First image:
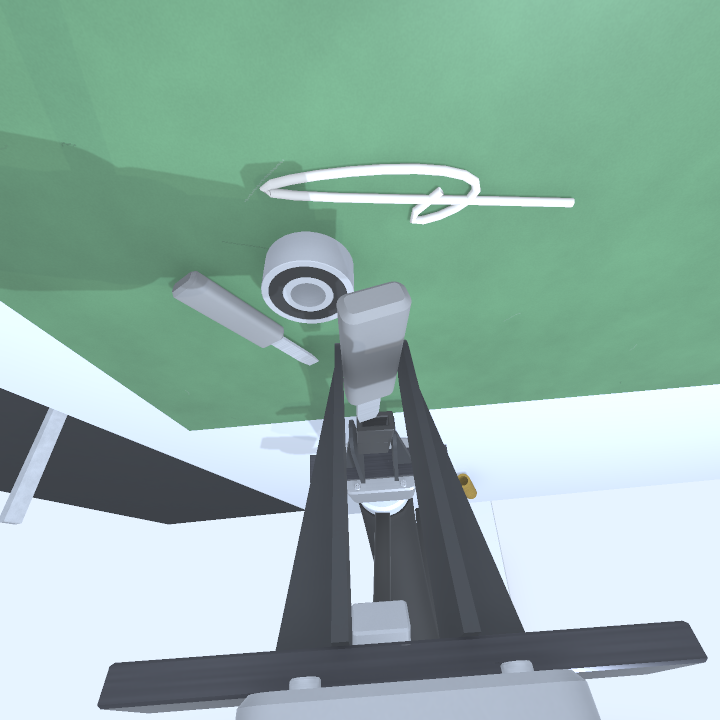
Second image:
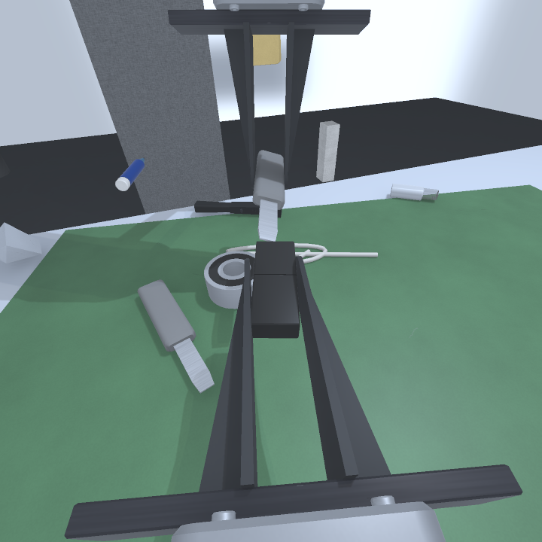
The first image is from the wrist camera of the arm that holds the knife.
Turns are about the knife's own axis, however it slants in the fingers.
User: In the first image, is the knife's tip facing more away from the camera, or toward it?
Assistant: away
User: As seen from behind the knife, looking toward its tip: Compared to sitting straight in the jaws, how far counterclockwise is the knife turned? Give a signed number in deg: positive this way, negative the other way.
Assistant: +16
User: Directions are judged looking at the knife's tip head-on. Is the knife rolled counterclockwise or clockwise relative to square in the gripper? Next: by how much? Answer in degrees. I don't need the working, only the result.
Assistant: 16 degrees clockwise
